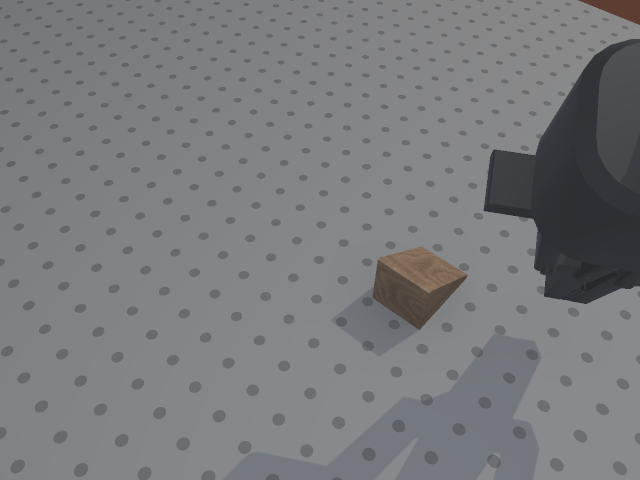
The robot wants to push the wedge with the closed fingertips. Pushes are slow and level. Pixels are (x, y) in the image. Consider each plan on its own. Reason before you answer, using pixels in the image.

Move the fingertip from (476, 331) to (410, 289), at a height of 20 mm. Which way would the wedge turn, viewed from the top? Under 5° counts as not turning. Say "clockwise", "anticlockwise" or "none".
Center of mass: (416, 282)
Looking along the push, its line passes 13 mm left of the center of mass.
Pushing on the left turns it clockwise.
Answer: clockwise

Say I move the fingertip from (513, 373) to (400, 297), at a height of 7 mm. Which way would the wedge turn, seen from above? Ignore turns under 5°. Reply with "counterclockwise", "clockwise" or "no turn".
Center of mass: (416, 282)
Looking along the push, its line passes 11 mm left of the center of mass.
Pushing on the left turns it clockwise.
Answer: clockwise

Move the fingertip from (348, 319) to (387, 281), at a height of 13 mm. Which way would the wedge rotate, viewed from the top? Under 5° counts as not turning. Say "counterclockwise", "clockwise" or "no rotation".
Center of mass: (416, 282)
Looking along the push, its line passes 10 mm left of the center of mass.
Pushing on the left turns it clockwise.
Answer: clockwise

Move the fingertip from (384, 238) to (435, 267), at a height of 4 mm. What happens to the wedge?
Center of mass: (416, 282)
Looking along the push, its line passes 19 mm left of the center of mass.
Pushing on the left turns it clockwise.
Answer: It slides, and turns clockwise by about 40° (seen from above).

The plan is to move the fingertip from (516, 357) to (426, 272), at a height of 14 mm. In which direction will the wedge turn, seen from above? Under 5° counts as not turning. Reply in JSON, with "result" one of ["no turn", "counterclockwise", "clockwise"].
Center of mass: (416, 282)
Looking along the push, its line passes 6 mm right of the center of mass.
Pushing on the right turns it counterclockwise.
Answer: {"result": "counterclockwise"}

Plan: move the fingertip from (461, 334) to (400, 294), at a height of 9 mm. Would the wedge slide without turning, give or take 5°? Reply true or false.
Center of mass: (416, 282)
Looking along the push, its line passes 10 mm left of the center of mass.
Pushing on the left turns it clockwise.
Answer: false
